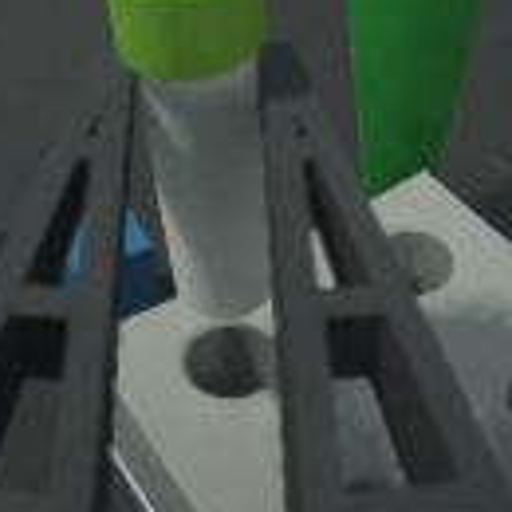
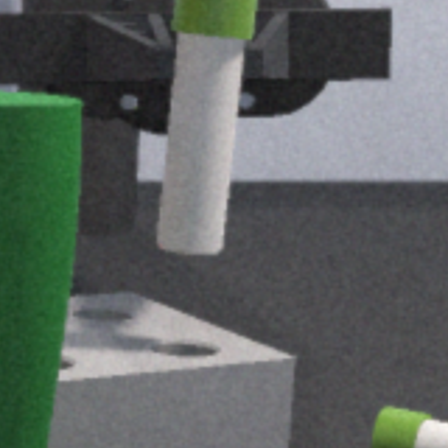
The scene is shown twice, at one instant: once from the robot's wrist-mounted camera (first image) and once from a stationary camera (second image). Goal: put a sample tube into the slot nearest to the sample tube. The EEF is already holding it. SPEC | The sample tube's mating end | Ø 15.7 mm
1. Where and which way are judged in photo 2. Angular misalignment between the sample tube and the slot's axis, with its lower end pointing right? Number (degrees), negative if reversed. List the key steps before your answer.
Lower end at (188, 248)
50 mm back along its center line: (211, 39)
If it were straight, that would be at (201, 38)
The difference has a component of 9.9 px right
At about 4.29 px/mm, that's 9.9 / 4.29 = 2.3 mm
Its top leans asin(2.3 / 50) = 3° that way, so its lower end points left
Answer: -3
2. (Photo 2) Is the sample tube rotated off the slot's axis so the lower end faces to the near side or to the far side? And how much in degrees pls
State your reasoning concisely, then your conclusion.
If it were straight, the sample tube would be seen about 80° from end-on
It's seen about 79° from end-on
Its top leans 80 - 79 = 1° to the near side, so its lower end points to the far side
Answer: 1° to the far side
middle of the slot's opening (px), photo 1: (232, 357)
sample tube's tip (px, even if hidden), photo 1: (227, 284)
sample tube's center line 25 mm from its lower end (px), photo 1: (211, 178)
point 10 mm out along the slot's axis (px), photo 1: (230, 327)
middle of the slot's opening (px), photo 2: (183, 347)
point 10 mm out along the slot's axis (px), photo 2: (185, 307)
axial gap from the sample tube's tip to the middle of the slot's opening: 24.2 mm
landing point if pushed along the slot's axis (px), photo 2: (182, 346)
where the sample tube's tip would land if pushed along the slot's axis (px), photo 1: (232, 362)
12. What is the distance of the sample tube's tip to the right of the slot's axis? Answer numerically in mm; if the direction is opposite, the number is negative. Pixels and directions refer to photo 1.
0.0
